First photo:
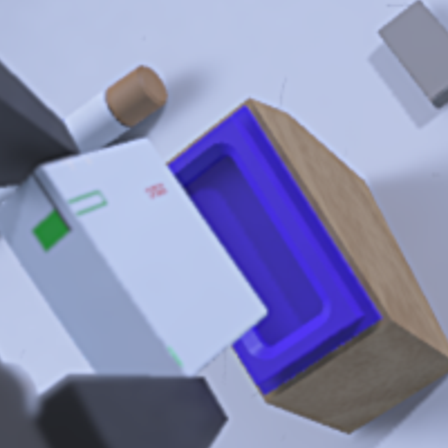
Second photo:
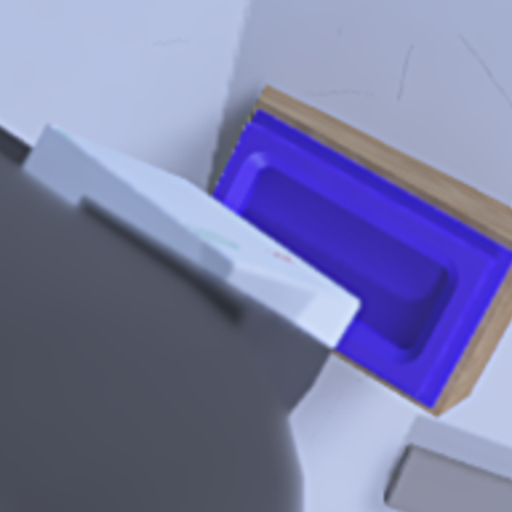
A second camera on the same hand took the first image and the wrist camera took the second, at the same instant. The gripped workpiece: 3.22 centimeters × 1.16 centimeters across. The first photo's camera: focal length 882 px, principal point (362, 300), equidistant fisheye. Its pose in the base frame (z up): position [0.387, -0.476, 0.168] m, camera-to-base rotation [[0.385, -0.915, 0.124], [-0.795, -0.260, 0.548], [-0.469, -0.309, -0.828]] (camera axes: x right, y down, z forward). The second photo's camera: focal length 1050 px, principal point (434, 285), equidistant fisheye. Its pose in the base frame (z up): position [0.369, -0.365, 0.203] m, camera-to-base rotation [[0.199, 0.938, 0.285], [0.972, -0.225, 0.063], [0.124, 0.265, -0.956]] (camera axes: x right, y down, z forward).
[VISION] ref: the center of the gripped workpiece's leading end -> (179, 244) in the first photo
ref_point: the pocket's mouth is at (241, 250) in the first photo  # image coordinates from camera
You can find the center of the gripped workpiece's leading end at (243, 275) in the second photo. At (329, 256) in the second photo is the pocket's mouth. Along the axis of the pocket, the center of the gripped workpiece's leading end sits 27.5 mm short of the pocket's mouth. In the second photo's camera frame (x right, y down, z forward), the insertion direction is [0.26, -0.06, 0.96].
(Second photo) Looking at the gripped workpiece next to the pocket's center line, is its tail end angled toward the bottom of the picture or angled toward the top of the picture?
Up
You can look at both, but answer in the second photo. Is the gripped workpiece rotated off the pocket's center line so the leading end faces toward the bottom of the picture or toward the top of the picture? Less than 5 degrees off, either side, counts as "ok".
Down
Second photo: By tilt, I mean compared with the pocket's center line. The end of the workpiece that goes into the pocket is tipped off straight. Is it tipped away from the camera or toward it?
toward
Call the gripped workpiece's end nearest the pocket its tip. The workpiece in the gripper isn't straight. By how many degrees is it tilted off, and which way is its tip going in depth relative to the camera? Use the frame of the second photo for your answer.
5°, tip toward the camera
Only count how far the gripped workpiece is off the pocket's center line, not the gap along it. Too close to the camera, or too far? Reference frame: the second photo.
Too far.
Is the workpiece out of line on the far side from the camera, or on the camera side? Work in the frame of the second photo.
On the far side from the camera, 1 mm.
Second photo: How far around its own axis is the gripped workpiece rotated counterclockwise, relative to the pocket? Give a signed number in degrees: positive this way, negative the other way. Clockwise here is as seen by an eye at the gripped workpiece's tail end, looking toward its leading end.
-1
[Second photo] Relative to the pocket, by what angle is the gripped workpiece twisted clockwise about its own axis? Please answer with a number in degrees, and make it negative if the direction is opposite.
+1
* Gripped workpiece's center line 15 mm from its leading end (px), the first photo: (132, 270)
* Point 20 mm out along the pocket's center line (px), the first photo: (192, 250)
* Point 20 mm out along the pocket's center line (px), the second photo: (274, 261)
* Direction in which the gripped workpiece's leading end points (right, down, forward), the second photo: [0.37, 0.15, 0.92]
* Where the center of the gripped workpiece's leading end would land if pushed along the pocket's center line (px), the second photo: (323, 266)
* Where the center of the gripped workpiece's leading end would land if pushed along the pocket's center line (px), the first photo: (249, 244)
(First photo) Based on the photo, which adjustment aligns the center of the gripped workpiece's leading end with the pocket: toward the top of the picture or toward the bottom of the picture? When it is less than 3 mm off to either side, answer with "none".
none
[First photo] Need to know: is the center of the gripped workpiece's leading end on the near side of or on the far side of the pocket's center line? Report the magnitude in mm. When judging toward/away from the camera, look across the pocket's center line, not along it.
2 mm to the near side
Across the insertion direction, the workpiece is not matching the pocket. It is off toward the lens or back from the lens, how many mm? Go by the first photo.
Toward the lens, 2 mm.
